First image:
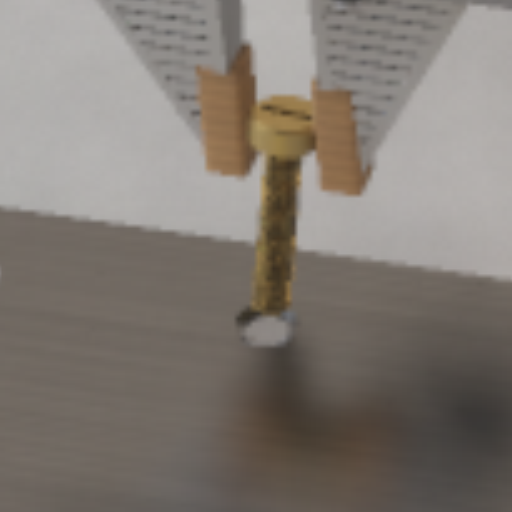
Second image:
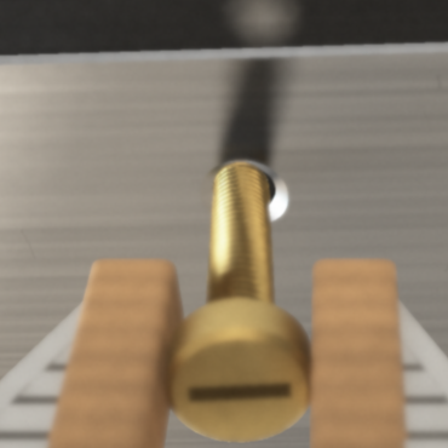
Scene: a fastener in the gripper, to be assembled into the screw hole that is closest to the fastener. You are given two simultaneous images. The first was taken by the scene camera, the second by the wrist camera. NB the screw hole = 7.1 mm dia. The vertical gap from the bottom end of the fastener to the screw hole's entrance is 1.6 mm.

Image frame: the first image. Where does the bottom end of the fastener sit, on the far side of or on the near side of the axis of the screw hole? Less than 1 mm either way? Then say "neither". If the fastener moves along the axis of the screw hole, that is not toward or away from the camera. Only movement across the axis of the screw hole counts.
Far side

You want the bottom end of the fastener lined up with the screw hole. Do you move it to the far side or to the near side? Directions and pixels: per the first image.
Near side

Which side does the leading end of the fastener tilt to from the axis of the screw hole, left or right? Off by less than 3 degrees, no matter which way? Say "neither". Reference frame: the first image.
Left

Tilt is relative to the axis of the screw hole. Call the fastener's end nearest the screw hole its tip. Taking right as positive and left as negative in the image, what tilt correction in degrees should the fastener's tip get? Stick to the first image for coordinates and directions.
9°

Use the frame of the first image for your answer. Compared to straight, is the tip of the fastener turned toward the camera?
Yes

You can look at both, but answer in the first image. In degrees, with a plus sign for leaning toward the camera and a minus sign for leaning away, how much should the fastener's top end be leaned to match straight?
+9°
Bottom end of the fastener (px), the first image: [270, 305]
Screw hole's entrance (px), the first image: [265, 324]
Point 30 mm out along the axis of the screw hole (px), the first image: [251, 174]
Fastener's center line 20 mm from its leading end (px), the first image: [280, 192]
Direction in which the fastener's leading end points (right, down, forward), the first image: [-0.10, 0.92, 0.37]
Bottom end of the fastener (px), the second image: [241, 185]
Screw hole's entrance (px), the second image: [244, 195]
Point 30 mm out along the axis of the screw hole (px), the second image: [221, 417]
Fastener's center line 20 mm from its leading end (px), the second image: [240, 290]
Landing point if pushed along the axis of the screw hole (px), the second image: [242, 176]
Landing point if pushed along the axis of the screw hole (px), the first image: [271, 312]

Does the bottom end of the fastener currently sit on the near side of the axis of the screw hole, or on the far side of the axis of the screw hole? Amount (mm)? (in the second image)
Near side, 2.6 mm

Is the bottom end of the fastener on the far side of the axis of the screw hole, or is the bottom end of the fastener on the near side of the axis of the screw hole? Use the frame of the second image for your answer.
Near side
